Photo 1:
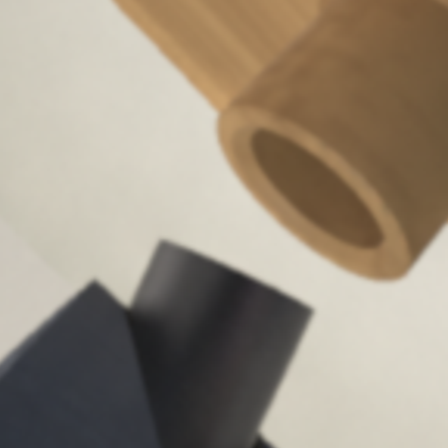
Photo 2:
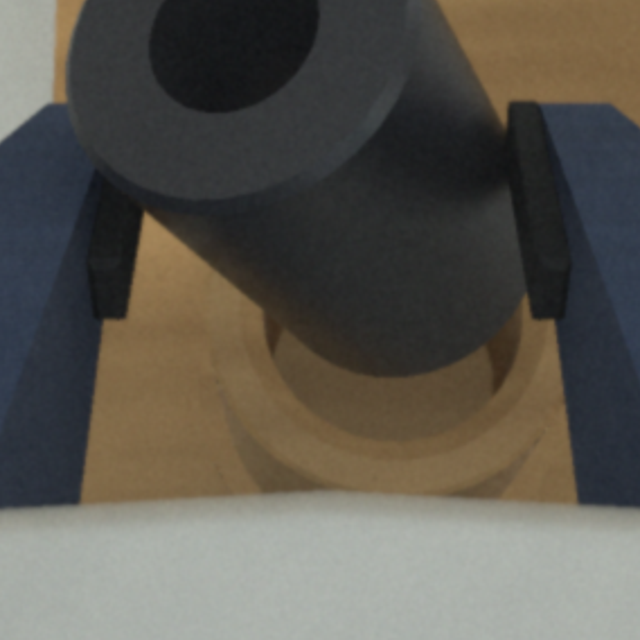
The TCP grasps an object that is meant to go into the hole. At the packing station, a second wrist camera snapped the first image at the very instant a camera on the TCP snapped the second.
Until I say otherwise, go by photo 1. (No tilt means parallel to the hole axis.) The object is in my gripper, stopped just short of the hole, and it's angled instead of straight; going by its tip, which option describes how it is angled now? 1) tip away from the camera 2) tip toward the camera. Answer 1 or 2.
2

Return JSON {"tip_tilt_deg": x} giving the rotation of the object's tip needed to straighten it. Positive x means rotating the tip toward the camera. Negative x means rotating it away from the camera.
{"tip_tilt_deg": -9}

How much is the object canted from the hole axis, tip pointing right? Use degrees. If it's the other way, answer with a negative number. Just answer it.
-17

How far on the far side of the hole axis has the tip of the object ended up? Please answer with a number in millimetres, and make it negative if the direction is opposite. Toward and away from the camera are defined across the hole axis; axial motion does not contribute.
0.9

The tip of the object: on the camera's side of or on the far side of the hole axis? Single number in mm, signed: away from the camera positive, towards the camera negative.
0.9
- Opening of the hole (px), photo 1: (307, 200)
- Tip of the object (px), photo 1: (237, 275)
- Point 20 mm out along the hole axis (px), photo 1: (188, 334)
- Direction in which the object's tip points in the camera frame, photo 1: [0.42, -0.91, -0.05]
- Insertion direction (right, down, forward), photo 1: [0.66, -0.74, 0.11]
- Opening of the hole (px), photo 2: (393, 302)
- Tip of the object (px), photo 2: (400, 235)
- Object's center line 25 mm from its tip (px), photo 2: (260, 64)
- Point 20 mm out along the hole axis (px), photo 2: (409, 202)
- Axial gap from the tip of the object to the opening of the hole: 11.5 mm
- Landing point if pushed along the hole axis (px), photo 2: (392, 289)
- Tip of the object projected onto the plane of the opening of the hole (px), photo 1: (303, 200)

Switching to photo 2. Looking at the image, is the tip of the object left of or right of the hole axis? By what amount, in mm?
Left, 0.2 mm

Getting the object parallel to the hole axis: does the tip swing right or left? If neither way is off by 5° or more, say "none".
Left
